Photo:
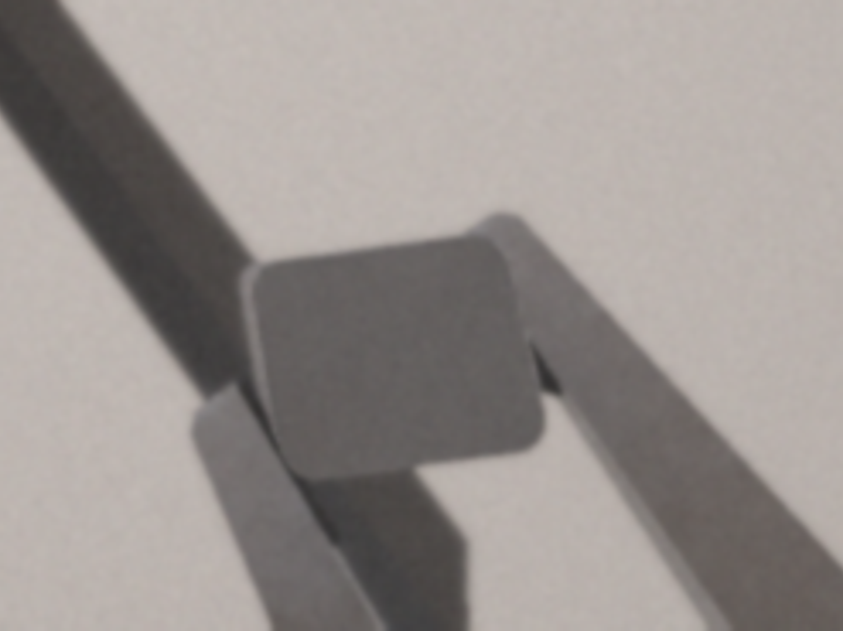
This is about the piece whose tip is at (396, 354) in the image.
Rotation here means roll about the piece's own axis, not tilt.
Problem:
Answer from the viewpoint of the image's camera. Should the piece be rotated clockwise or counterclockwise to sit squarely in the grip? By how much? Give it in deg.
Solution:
Counterclockwise, 24°

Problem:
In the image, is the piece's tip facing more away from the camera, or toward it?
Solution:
Toward

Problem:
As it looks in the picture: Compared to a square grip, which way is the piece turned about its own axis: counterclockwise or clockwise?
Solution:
Clockwise

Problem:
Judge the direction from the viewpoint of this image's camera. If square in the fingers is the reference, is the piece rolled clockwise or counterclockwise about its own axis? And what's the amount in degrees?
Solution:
Clockwise, 24°

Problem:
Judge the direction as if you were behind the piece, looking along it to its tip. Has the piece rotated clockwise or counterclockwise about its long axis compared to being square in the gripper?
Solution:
Counterclockwise
